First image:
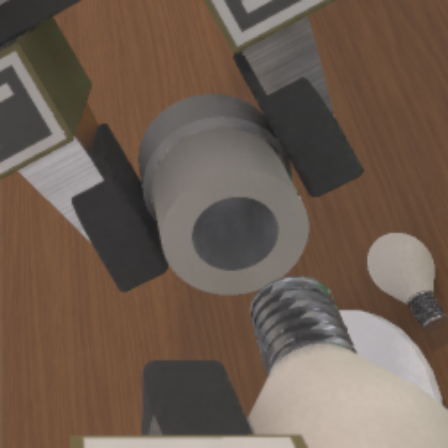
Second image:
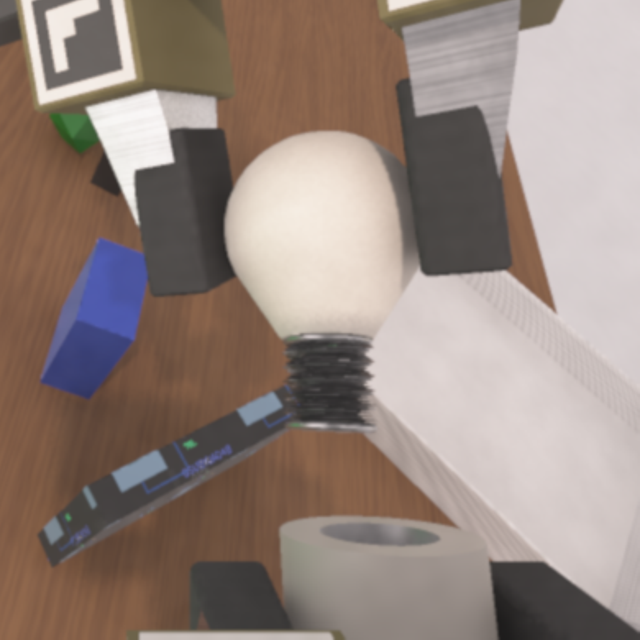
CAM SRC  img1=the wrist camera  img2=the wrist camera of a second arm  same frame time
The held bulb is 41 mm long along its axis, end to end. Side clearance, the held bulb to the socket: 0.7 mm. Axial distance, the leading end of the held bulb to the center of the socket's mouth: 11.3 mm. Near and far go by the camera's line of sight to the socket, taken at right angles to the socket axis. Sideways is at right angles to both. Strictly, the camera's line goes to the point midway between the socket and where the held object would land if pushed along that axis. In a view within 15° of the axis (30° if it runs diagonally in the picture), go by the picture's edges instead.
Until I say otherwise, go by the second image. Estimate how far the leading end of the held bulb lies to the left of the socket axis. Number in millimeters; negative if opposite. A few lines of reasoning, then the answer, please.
Leading end at (330, 431), socket at (378, 533)
Gap along the axis ≈ 11.3 mm
Pushed straight in, it lands at (336, 523)
Its miss has a component of 40.9 px left
Scale that way ≈ 8.67 px/mm
Offset = 40.9 / 8.67 = 4.7 mm
=> 4.7

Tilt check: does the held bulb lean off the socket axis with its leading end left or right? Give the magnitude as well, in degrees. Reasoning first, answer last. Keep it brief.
Leading end at (330, 431)
30 mm back along its center line: (321, 213)
If it were straight, that would be at (314, 209)
The difference has a component of 5.9 px right
At about 7.38 px/mm, that's 5.9 / 7.38 = 0.8 mm
Its rear end leans asin(0.8 / 30) = 2° that way, so its leading end points left
=> Left, 2°

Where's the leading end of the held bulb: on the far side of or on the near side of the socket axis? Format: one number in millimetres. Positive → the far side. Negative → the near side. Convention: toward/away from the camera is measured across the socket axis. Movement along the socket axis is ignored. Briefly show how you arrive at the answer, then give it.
The second image: leading end at (330, 431), socket at (378, 533)
The first image: leading end at (290, 305), socket at (235, 234)
Let g be the gap along the axis, d the offset away from the second image's camera, and s the offset to the right in the second image
s ≈ -4.7 mm
In the second image it looks 12.0 mm out along the axis: 0.98 g + 0.18 d = 12.0
In the first image it looks 11.2 mm out along the axis: 0.61 g + 0.78 d - 0.11 s = 11.2
Solving: g = 11.4 mm, d = 4.8 mm
=> 4.8

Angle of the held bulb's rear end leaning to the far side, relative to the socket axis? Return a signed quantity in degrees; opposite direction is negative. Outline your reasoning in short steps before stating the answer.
Leading end at (330, 431)
30 mm back along its center line: (321, 213)
If it were straight, that would be at (314, 209)
The difference has a component of 3.8 px to the far side
At about 1.78 px/mm, that's 3.8 / 1.78 = 2.1 mm
Its rear end leans asin(2.1 / 30) = 4° that way, so its leading end points to the near side
=> 4
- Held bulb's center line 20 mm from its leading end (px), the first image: (337, 438)
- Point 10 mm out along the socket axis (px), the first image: (250, 278)
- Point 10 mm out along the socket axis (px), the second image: (370, 445)
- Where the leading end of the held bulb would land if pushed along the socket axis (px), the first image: (269, 254)

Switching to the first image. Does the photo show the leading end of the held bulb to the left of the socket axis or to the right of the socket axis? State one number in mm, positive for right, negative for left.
3.8
